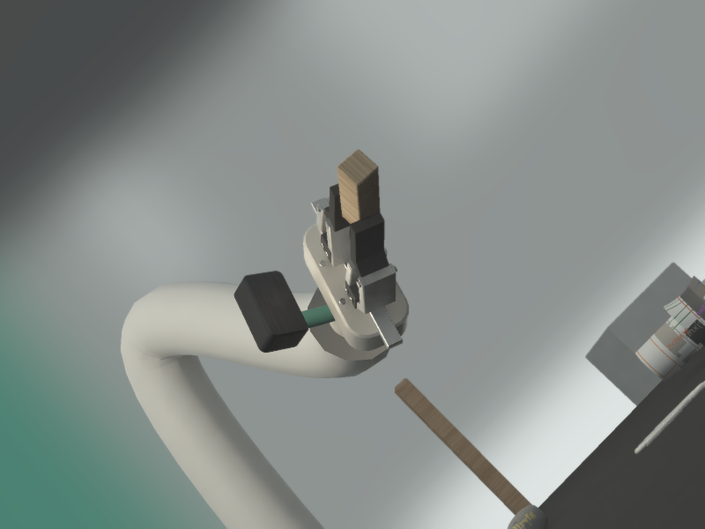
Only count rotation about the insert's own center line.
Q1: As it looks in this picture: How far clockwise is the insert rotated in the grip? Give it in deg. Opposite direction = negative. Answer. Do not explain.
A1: -18
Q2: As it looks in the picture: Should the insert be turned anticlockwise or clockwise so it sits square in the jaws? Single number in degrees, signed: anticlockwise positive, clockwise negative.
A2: -18
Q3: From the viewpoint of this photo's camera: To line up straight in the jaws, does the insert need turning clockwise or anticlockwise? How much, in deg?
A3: clockwise, 18°
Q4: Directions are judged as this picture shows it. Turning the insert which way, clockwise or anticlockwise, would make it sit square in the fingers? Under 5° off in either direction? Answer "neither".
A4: clockwise
